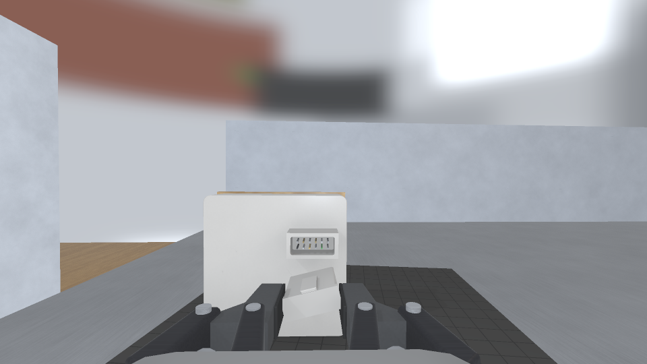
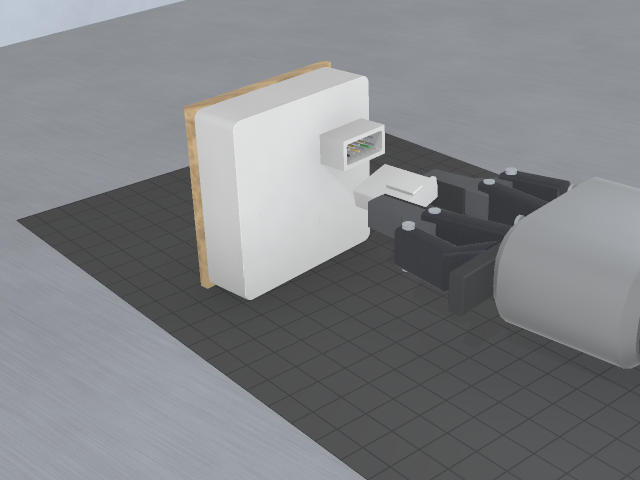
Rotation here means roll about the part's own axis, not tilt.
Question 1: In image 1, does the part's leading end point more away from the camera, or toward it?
Away
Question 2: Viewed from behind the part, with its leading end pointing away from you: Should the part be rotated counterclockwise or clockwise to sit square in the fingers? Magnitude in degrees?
14° clockwise
